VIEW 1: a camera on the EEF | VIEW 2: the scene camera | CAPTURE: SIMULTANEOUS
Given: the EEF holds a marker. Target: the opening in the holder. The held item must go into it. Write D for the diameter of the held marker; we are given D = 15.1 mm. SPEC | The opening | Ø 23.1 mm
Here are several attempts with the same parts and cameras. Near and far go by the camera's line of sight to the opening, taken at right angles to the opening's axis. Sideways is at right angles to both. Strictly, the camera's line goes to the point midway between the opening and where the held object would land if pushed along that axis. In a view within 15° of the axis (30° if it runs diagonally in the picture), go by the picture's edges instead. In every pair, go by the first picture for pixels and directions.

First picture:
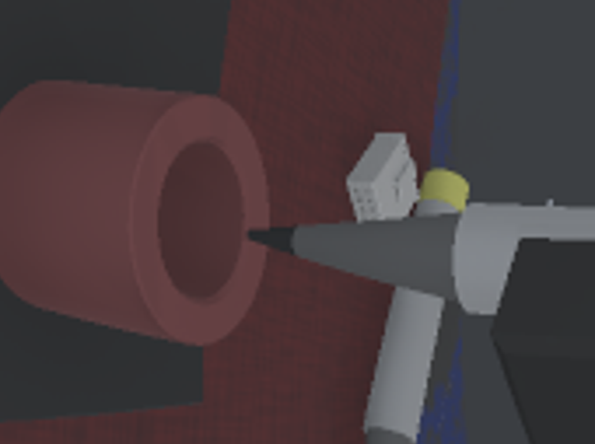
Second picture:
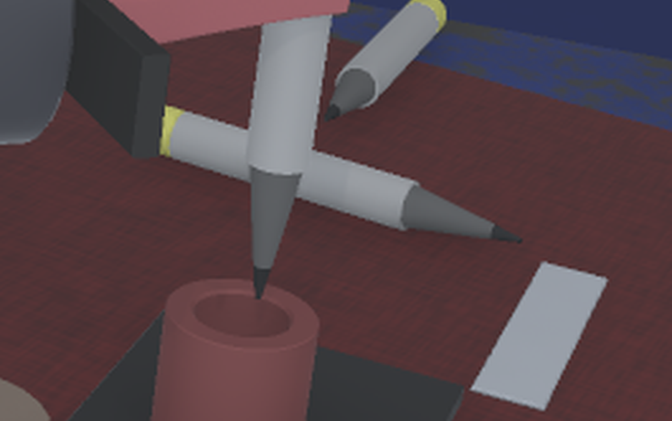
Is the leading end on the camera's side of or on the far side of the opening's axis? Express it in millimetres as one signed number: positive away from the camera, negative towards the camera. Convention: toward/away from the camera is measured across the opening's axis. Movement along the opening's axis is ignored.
3.5
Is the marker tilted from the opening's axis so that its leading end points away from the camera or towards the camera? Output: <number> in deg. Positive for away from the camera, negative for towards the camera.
0
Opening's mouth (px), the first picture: (207, 221)

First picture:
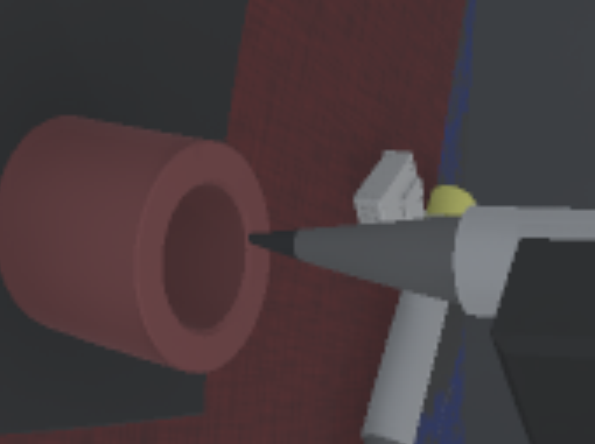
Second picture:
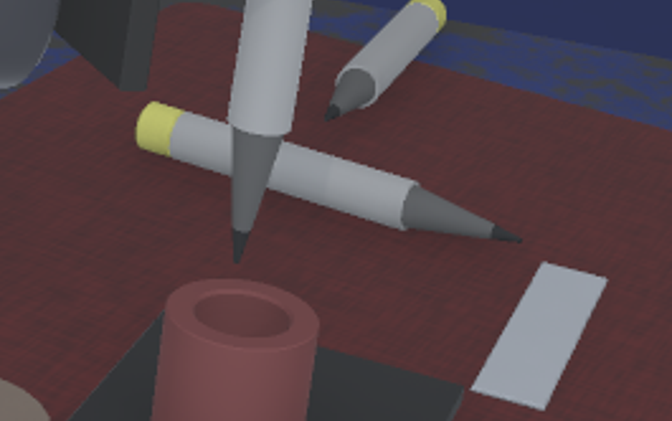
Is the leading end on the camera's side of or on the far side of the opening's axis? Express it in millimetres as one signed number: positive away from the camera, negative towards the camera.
-4.6
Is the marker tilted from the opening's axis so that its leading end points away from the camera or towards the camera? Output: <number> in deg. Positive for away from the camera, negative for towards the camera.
-1
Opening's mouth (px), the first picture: (210, 258)

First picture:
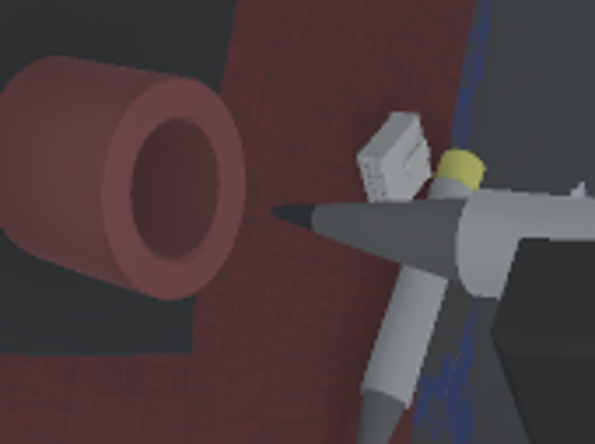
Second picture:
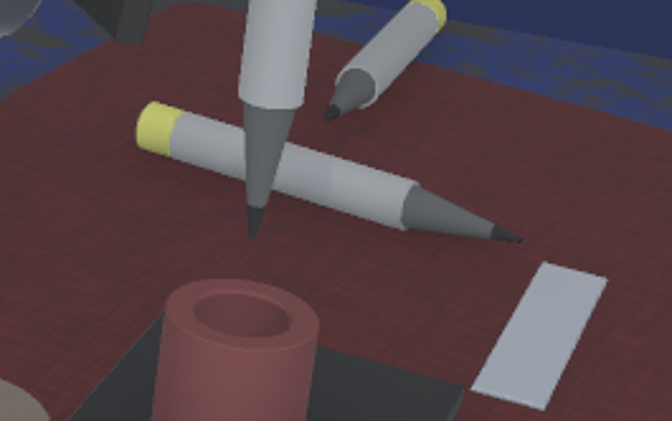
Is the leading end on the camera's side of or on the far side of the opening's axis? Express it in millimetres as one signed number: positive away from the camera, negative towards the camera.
-0.1
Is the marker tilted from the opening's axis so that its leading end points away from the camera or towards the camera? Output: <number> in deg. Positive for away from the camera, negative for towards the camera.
1
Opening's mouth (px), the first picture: (181, 189)
